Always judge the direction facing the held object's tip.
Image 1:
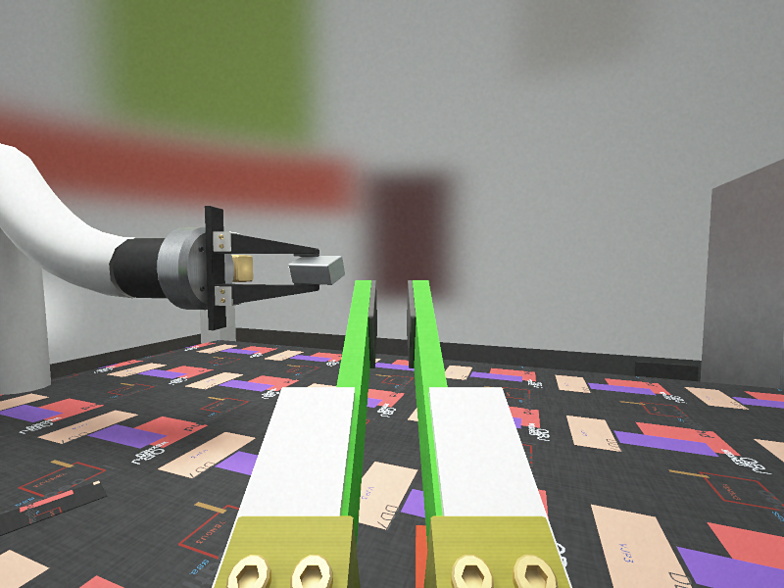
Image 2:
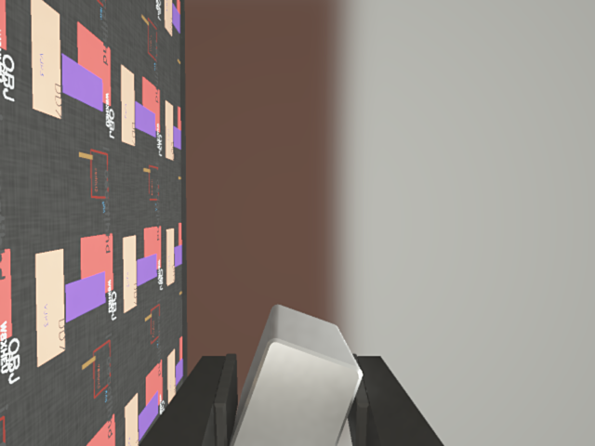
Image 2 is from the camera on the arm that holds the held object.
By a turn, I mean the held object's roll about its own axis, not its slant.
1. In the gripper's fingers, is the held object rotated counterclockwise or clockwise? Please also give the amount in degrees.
20° counterclockwise
